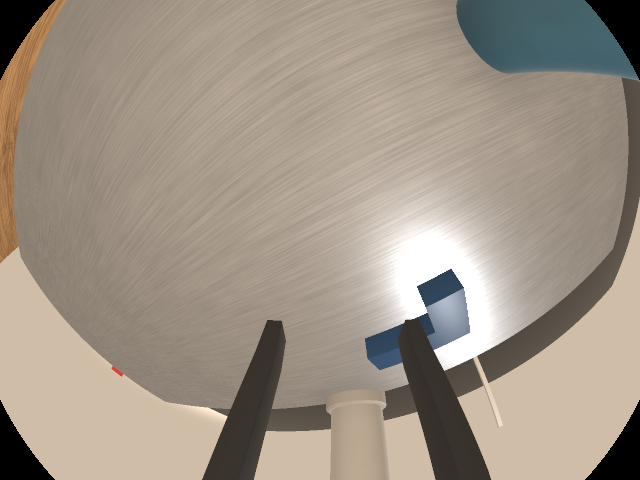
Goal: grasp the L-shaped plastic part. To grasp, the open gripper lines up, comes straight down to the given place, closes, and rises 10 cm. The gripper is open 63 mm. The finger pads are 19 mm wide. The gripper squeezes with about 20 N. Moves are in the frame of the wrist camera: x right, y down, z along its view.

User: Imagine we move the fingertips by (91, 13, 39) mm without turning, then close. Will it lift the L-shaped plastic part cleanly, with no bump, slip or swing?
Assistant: Yes.
